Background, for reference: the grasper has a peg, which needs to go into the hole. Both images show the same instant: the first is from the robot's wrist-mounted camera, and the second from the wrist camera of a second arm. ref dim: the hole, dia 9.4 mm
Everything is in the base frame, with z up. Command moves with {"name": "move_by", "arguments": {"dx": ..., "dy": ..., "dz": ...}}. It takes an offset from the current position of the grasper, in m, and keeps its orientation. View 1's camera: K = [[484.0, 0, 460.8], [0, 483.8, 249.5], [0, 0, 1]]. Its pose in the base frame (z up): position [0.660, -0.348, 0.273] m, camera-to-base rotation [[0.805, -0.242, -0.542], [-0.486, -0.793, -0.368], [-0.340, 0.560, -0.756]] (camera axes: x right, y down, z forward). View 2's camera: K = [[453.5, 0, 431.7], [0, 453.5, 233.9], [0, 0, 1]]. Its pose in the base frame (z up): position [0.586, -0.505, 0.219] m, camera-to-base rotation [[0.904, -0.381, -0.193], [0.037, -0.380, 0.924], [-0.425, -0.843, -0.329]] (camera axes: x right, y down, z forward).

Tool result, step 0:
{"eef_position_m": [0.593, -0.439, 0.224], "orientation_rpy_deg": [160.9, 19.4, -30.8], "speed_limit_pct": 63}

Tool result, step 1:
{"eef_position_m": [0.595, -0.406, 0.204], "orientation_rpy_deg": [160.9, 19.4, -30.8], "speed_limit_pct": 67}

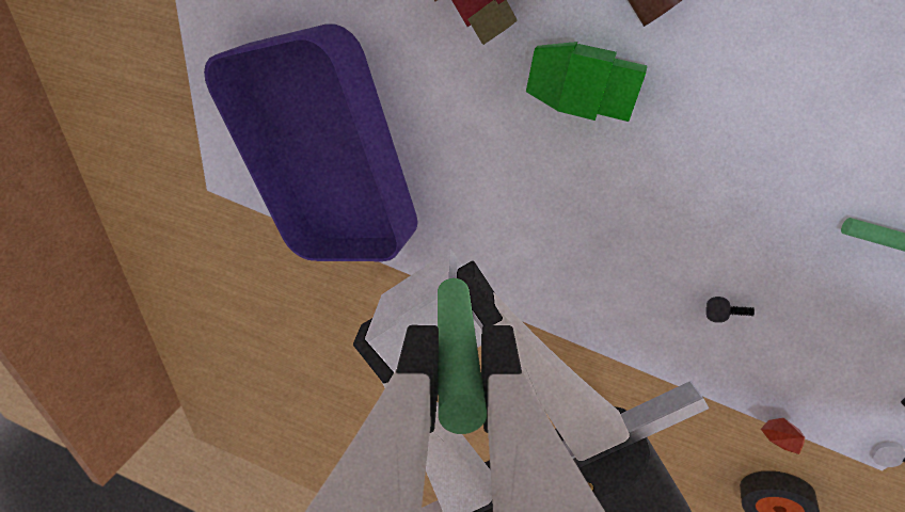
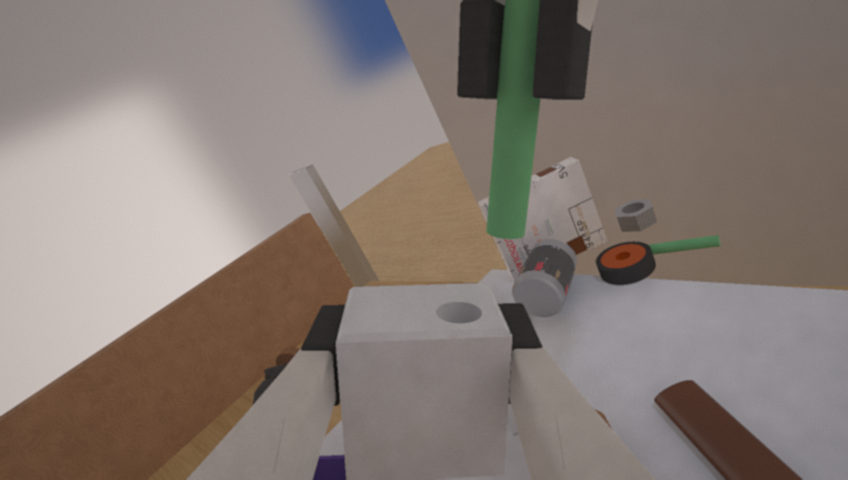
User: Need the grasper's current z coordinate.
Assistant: 0.204 m

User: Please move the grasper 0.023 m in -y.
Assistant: {"name": "move_by", "arguments": {"dx": 0.000, "dy": -0.023, "dz": 0.000}}
